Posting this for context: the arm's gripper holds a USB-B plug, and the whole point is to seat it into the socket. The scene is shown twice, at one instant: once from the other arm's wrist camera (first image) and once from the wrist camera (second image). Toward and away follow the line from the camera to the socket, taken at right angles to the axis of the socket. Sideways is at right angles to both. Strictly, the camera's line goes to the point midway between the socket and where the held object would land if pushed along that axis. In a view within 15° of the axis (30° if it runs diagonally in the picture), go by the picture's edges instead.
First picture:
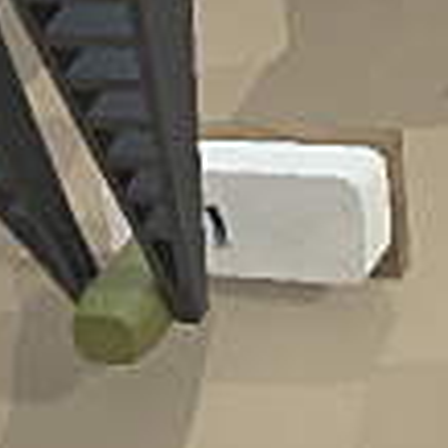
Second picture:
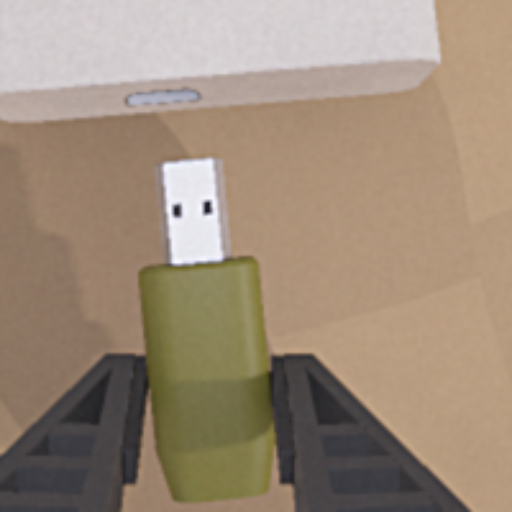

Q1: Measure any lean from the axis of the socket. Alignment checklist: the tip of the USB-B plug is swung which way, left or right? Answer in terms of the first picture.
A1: left
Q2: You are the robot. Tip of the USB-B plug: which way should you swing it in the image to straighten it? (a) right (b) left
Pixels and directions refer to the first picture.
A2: a
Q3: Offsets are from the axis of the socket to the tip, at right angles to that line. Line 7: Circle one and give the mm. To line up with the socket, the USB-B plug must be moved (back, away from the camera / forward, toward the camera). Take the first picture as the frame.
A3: Back, away from the camera, 4.8 mm
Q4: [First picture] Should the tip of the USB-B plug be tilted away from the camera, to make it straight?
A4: Yes
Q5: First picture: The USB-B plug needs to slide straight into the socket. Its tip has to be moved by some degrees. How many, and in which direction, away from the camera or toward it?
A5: 3 degrees, away from the camera.
